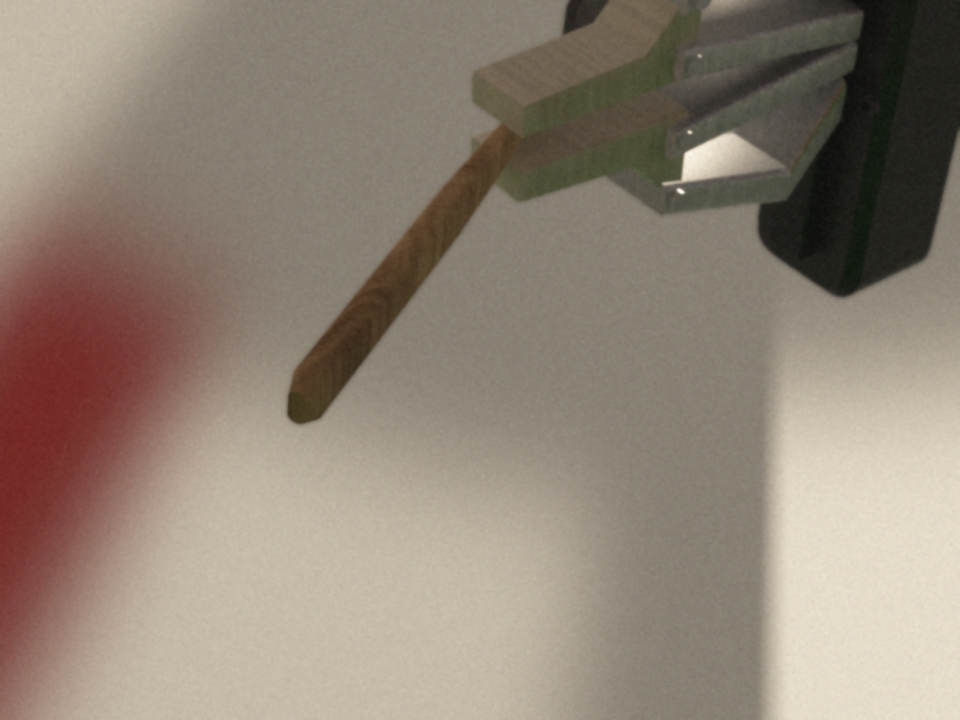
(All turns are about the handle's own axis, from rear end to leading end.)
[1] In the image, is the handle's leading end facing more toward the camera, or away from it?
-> toward
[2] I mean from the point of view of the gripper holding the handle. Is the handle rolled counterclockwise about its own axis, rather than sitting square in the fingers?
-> yes
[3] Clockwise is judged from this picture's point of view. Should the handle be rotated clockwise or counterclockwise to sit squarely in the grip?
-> counterclockwise
